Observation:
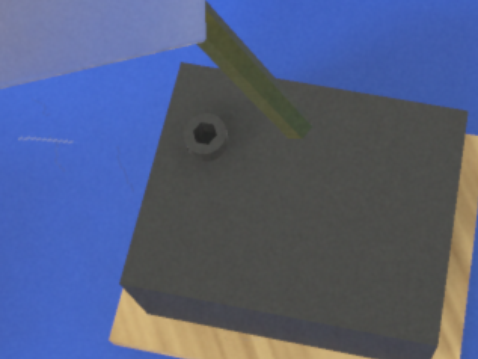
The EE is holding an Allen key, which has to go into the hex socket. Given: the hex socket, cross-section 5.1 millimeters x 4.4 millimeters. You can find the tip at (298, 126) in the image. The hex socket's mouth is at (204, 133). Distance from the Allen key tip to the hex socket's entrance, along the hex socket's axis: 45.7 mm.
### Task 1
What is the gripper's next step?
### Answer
Tilt the Allen key's tail end 17.6° right and 9.7° to the near side, pivoting on its tip. Shift the Allen key 16 mm left and 20 mm to the far side. Then guide it straight in.
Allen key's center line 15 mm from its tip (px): (259, 84)
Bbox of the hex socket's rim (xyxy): [192, 122, 216, 144]
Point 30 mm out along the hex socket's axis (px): (183, 74)
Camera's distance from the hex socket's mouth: 20.6 cm
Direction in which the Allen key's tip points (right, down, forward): [0.35, 0.51, 0.78]
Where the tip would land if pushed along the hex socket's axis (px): (308, 209)
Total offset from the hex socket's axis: 26 mm
